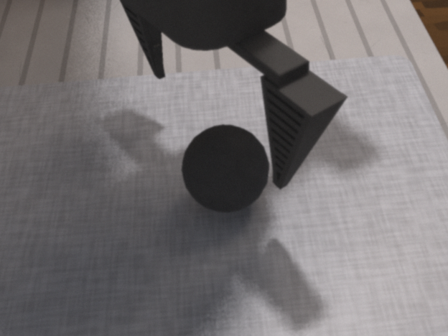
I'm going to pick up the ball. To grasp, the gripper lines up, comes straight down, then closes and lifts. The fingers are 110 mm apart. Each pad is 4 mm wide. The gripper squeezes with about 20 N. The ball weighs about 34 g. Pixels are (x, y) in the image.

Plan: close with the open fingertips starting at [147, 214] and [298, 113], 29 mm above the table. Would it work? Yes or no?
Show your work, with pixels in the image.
Way in: clear.
The fingers overlap it by 19 mm from their tips.
Width at the pads: 45 mm
Once gripped, the pads press on it about 10° from head-on.
Weight: about 34 g
Center of mass: [225, 168], 1 mm horizontally from the middle of where it's gripped
The pads can hold that.
Answer: Yes
